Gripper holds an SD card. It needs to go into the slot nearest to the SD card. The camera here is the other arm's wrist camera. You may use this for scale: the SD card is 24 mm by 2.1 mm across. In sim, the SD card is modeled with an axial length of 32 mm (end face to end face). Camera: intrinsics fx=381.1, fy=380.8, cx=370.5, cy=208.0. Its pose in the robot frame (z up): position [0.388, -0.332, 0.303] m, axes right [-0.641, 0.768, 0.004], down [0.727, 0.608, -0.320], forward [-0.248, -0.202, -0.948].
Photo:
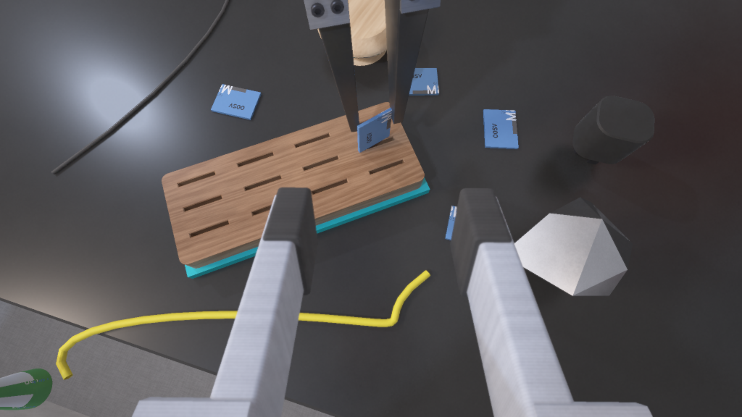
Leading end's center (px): [373, 143]
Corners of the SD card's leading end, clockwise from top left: [358, 150], [387, 134], [389, 136], [359, 153]
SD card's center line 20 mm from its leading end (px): [374, 128]
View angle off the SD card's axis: 29 degrees
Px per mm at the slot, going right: 1.5
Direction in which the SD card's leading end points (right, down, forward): [-0.01, 0.32, 0.95]
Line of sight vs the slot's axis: 28 degrees
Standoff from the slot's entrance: 0.03 cm
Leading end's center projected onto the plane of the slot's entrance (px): [373, 143]
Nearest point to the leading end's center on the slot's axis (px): [376, 143]
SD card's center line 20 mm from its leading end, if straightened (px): [374, 128]
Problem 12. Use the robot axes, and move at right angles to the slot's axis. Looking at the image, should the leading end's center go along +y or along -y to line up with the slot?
+y
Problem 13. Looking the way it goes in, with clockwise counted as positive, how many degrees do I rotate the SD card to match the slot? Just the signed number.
+12
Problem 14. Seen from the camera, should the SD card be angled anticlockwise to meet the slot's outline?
No
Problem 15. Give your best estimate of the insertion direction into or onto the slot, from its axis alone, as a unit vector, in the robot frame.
[0.00, 0.00, -1.00]
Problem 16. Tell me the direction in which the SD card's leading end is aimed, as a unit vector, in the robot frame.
[0.01, -0.01, -1.00]
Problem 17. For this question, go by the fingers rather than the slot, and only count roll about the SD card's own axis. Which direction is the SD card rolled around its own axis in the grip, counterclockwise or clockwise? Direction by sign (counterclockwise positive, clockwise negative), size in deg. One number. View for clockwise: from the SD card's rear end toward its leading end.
+20
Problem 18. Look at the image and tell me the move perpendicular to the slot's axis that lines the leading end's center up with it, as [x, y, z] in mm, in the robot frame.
[-1.3, 1.7, 0.0]
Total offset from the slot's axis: 0.21 cm
